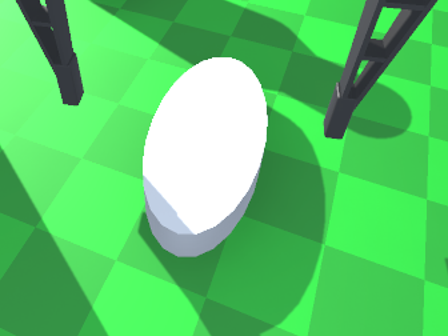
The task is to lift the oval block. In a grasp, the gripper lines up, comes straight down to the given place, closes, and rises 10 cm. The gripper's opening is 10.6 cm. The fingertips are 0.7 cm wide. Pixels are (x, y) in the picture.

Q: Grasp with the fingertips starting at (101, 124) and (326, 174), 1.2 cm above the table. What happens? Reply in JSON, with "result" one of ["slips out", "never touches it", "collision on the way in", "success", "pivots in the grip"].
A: {"result": "success"}
